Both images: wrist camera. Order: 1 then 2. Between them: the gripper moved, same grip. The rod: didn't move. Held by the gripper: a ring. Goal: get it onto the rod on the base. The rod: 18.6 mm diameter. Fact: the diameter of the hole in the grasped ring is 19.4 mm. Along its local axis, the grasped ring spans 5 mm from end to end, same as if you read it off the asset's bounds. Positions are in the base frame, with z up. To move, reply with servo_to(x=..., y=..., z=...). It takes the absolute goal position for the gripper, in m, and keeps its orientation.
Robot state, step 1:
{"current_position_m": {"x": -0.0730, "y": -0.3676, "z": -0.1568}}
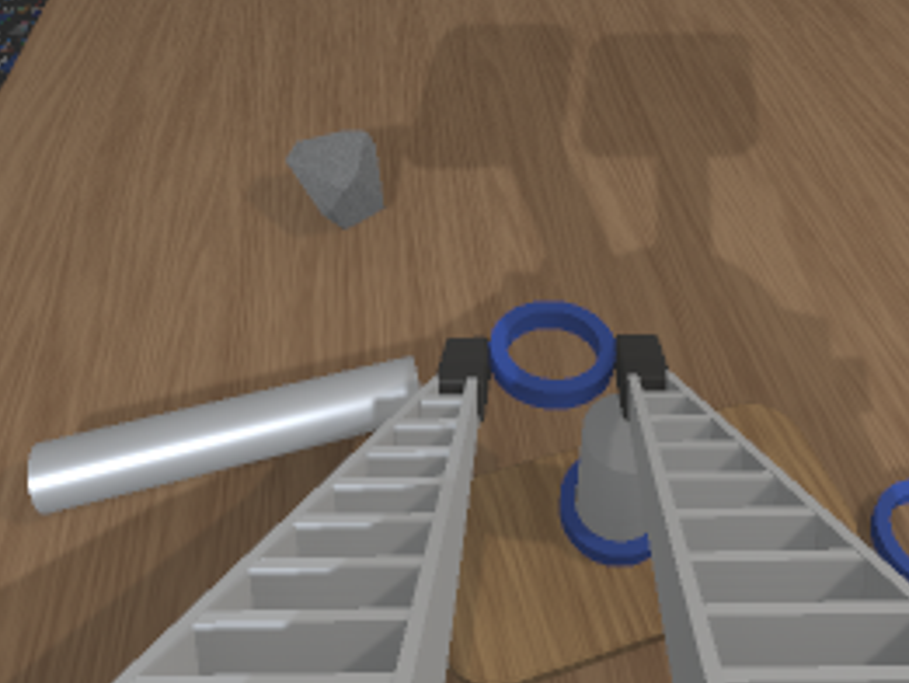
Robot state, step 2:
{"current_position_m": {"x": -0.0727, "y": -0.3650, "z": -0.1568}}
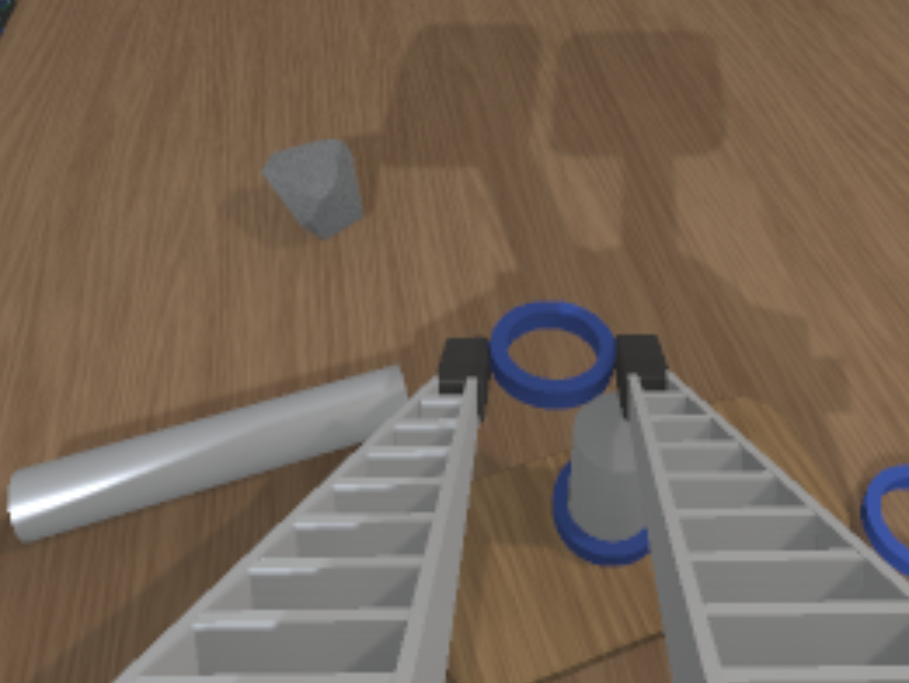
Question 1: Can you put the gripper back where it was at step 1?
servo_to(x=-0.0730, y=-0.3676, z=-0.1568)
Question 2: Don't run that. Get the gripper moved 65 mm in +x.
servo_to(x=-0.0077, y=-0.3650, z=-0.1568)
